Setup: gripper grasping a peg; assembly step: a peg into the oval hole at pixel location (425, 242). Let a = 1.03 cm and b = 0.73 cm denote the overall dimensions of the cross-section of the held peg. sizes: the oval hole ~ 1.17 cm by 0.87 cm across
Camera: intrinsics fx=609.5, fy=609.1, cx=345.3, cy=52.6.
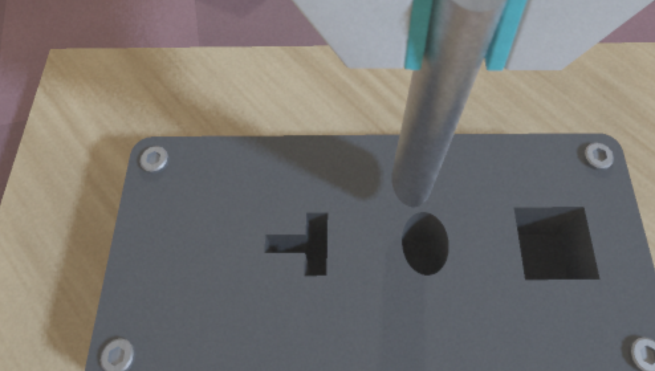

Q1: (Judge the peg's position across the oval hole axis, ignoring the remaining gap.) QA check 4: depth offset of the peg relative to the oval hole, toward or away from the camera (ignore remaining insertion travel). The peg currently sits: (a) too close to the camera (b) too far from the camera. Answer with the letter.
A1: b
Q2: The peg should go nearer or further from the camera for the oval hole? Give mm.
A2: Nearer, 7 mm.
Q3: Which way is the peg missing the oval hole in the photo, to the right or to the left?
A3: It's missing it to the left.
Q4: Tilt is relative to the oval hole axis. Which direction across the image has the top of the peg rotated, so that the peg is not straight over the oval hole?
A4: Right
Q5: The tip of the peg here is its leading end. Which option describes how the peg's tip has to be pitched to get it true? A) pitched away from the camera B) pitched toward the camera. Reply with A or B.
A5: B
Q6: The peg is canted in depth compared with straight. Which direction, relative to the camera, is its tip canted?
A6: Away from the camera
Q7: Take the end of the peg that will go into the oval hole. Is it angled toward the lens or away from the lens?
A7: Away from the lens
